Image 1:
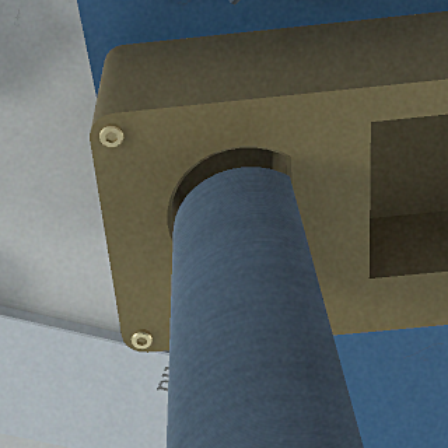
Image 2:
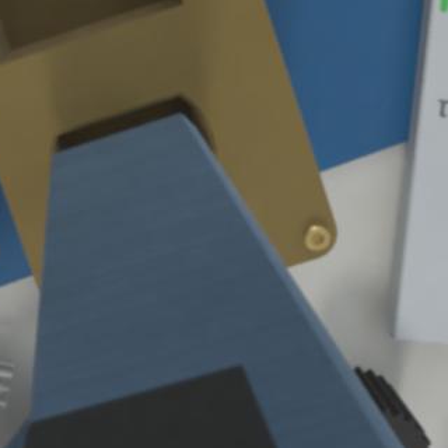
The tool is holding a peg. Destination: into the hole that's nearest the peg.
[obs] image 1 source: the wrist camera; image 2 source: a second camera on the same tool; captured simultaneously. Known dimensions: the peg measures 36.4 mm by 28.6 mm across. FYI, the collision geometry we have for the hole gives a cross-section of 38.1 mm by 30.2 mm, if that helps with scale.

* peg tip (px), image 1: (248, 234)
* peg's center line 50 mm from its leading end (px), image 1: (270, 386)
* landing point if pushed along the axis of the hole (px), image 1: (243, 211)
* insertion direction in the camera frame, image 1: [-0.02, -0.40, 0.91]
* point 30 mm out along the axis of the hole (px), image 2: (143, 201)
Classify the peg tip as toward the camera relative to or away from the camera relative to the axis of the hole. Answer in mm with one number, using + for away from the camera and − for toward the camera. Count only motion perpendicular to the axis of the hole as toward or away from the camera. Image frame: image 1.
-1.4
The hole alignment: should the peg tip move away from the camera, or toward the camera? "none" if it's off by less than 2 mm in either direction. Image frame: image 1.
none
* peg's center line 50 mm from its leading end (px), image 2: (157, 281)
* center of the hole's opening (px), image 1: (245, 216)
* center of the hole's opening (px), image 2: (132, 160)
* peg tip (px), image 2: (130, 176)
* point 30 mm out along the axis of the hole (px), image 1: (260, 287)
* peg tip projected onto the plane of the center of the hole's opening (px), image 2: (127, 163)
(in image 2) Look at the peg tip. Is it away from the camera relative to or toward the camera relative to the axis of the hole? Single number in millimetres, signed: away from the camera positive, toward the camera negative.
0.4
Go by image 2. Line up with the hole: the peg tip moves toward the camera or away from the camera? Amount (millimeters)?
toward, 0.4 mm
